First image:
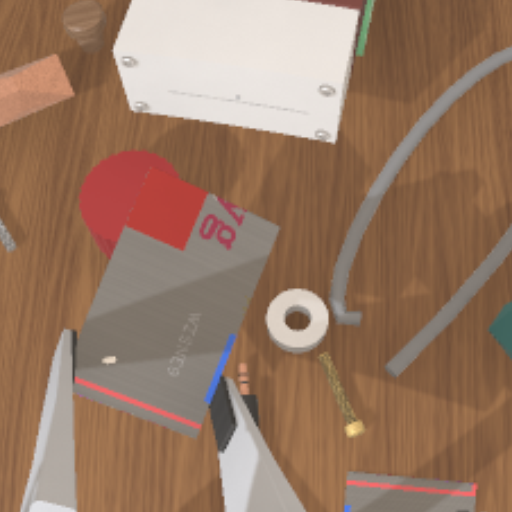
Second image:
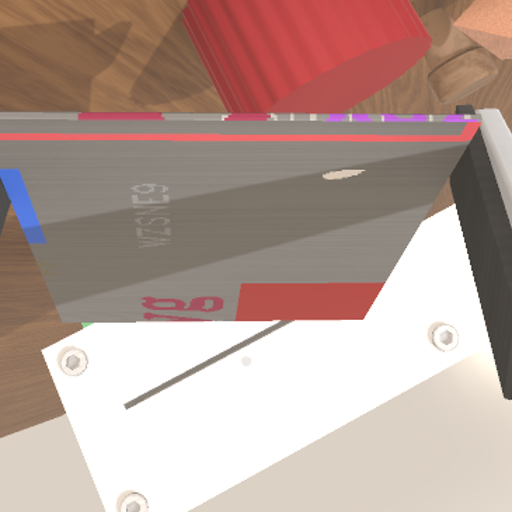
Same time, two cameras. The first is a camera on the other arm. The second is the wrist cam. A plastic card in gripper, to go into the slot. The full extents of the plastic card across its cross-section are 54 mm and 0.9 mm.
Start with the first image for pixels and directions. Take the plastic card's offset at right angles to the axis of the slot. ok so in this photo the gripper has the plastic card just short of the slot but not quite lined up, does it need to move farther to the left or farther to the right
farther to the left
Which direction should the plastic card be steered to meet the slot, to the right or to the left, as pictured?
It should be steered to the left.
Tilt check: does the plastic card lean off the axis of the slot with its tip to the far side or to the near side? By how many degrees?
near side, 10°
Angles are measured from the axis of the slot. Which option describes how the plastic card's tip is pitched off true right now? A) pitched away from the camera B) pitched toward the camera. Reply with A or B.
B
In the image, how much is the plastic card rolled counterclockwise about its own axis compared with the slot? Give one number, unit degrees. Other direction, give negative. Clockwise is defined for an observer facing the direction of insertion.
-26
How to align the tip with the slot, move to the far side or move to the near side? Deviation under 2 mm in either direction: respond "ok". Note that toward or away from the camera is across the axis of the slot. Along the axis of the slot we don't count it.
near side
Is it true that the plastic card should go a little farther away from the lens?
No
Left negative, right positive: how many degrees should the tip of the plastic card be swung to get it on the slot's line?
-8°
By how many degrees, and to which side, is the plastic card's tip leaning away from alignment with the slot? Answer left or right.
8 degrees, right
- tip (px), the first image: (216, 196)
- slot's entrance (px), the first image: (238, 101)
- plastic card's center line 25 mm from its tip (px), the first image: (191, 257)
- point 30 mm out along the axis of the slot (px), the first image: (219, 167)
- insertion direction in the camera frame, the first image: [0.20, -0.97, 0.16]
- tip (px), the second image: (214, 319)
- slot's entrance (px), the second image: (239, 346)
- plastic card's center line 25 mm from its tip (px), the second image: (218, 279)
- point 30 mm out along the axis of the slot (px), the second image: (233, 343)
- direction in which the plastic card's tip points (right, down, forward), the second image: [-0.07, 0.52, 0.85]
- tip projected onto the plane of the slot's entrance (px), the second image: (226, 326)
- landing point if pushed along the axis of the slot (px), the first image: (240, 108)
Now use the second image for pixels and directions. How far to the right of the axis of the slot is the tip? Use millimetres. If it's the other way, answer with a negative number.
-2.9
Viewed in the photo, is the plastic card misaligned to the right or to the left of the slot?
Left
